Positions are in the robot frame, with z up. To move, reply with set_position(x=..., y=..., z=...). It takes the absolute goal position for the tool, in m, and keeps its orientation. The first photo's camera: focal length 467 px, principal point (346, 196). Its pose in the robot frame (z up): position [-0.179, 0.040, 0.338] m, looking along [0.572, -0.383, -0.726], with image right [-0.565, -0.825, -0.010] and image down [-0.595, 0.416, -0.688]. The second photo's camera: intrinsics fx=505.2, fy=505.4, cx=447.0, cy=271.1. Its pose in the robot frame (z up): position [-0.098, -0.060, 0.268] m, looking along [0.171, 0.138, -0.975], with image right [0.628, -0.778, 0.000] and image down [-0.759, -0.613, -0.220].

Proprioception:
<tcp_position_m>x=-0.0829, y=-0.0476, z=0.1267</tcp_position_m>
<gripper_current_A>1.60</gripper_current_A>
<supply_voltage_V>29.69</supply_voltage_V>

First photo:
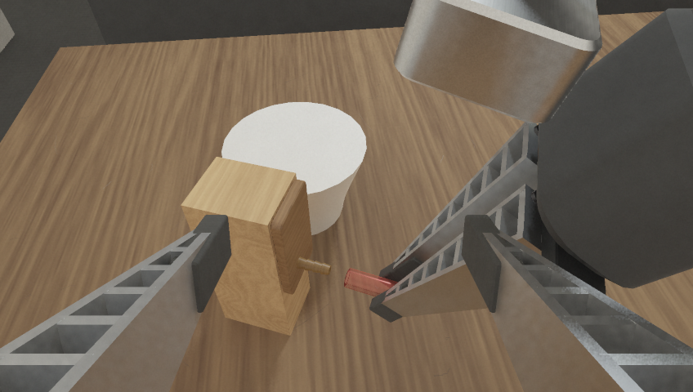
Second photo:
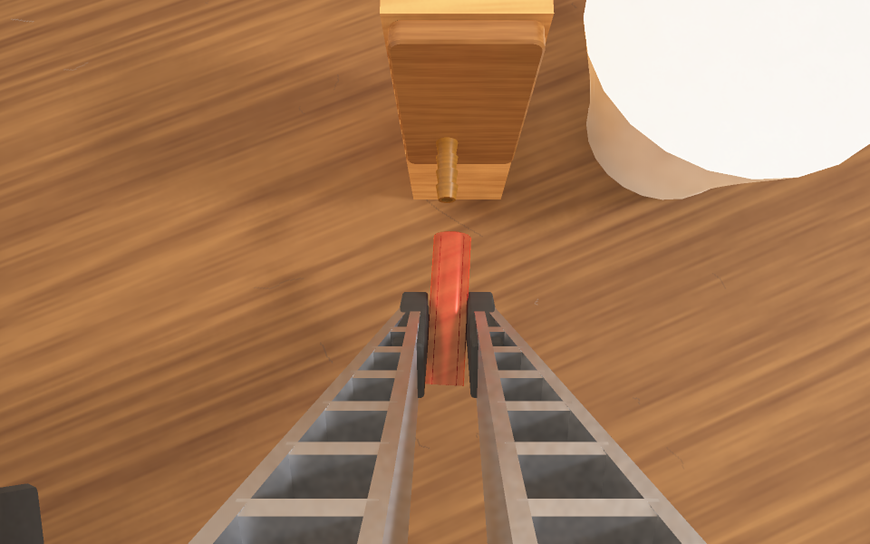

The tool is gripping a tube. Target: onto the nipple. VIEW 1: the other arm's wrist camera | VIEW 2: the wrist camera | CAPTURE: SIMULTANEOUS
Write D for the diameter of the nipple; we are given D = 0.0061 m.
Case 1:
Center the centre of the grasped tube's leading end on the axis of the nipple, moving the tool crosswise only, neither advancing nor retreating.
set_position(x=-0.0839, y=-0.0464, z=0.1318)
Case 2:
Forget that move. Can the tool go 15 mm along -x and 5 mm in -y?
set_position(x=-0.0979, y=-0.0526, z=0.1267)
